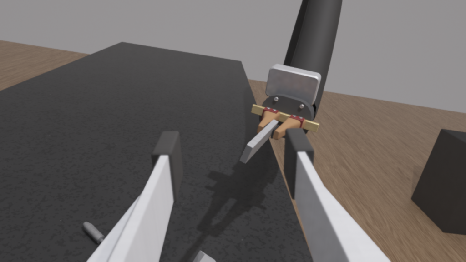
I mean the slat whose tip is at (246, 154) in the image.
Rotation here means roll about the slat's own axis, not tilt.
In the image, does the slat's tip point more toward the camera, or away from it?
toward
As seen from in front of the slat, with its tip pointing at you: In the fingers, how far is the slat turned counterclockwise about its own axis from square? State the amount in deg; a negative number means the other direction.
-11
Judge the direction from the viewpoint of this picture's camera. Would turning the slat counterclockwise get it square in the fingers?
yes
